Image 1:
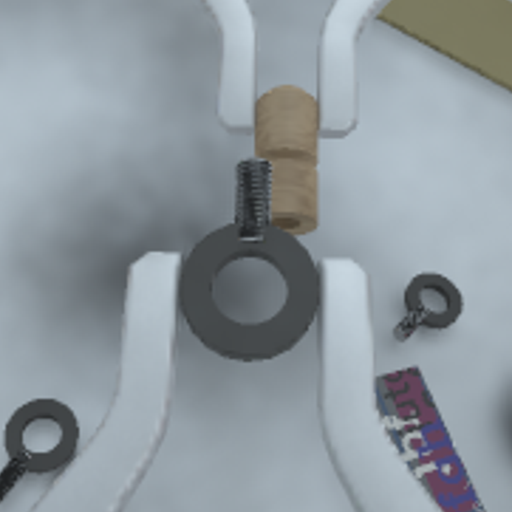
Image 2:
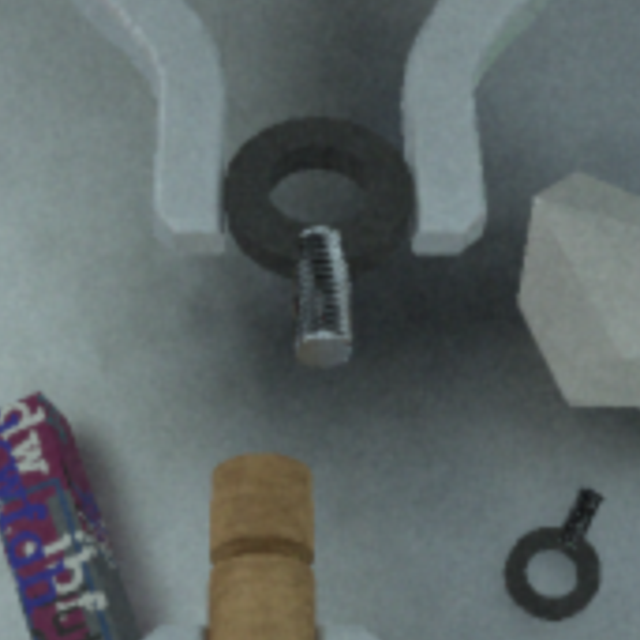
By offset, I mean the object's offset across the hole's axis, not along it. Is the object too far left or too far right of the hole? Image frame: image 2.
right
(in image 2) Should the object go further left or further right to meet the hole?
left
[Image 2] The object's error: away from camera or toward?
Toward the camera.
